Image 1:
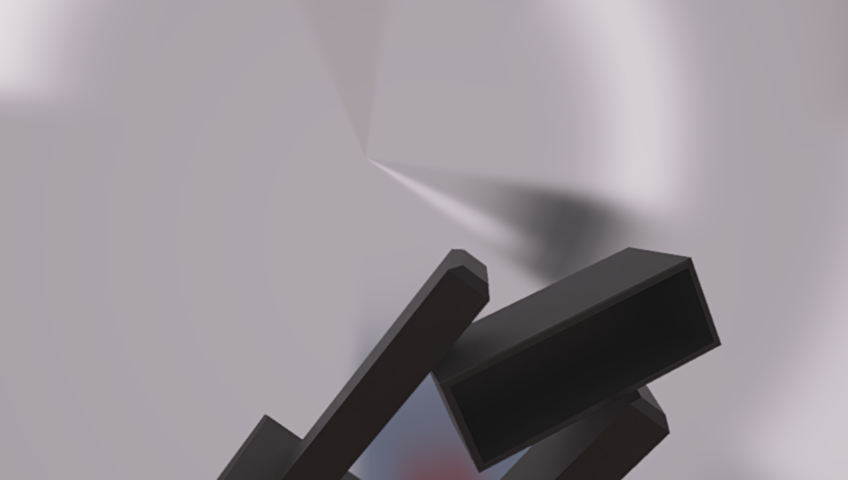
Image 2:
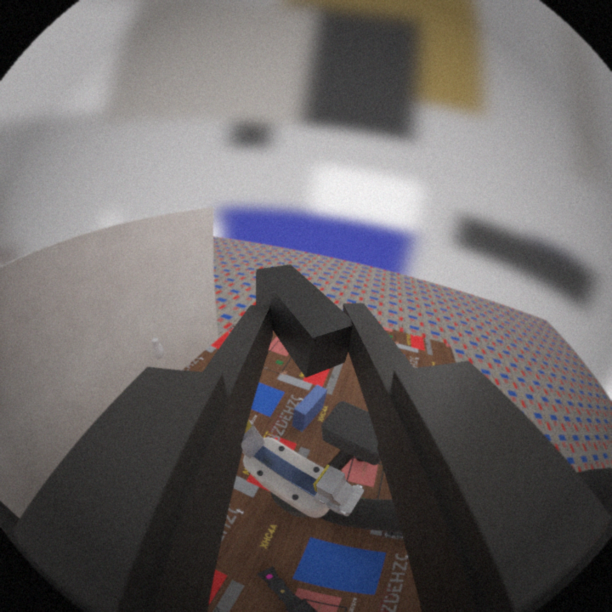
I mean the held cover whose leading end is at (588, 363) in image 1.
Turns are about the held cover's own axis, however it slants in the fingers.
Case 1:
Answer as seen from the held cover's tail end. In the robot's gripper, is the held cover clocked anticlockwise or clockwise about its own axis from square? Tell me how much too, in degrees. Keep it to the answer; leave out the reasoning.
Anticlockwise, 29.6 deg
